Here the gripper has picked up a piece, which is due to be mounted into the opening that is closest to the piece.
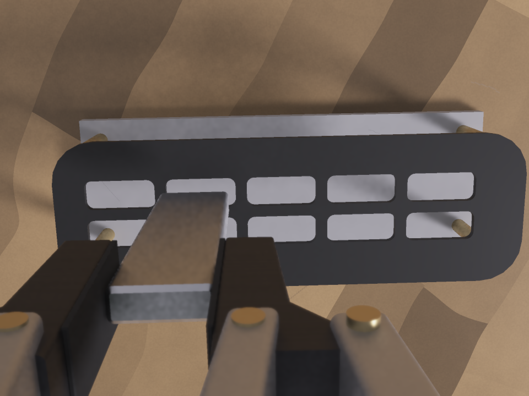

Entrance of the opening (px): (200, 193)
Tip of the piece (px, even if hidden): (194, 203)
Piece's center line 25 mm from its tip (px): (186, 228)
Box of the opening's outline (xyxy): [165, 178, 236, 208]
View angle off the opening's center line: 13°
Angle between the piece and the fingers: 5°
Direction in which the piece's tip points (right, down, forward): [-0.03, -0.23, 0.97]
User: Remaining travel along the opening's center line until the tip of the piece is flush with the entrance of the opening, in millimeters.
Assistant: Hard to tell when looking along the axis: about 0 to 21 mm. A side view would settle it.
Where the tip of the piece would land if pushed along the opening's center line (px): (198, 192)
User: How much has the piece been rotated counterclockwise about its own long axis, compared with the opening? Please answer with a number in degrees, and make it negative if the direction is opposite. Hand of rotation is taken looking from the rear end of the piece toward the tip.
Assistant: 0
